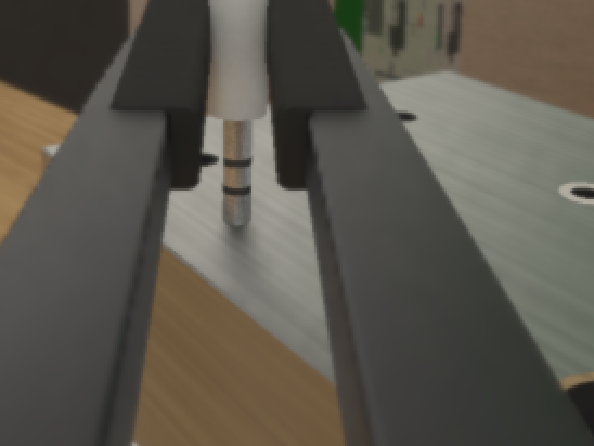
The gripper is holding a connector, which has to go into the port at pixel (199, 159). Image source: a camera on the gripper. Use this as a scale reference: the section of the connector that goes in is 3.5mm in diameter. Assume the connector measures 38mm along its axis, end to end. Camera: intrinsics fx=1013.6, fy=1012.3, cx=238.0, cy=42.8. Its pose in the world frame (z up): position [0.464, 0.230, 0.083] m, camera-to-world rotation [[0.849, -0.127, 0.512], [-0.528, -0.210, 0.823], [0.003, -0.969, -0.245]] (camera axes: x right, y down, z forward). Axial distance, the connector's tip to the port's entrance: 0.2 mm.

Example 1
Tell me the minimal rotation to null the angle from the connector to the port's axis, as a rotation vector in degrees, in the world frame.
[3, -2, 0]
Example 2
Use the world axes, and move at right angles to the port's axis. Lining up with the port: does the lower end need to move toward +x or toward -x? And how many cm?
0.7 cm +x
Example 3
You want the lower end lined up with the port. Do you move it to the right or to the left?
Left
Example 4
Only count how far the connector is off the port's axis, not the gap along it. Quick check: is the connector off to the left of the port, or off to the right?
It's off to the right.
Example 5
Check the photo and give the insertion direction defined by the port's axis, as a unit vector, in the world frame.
[0.00, 0.00, -1.00]
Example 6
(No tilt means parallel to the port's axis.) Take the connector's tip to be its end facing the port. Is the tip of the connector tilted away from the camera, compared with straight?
No
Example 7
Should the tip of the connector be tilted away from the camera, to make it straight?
Yes
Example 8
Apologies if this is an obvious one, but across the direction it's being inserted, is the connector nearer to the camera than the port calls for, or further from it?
nearer
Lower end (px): (236, 223)
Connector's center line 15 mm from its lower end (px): (237, 105)
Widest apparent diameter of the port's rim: 29 px
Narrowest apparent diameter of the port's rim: 10 px
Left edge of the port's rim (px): (184, 159)
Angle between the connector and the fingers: 95°
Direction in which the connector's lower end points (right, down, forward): [-0.01, 0.98, 0.19]
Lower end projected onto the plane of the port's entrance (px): (236, 225)
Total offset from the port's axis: 2.3 cm
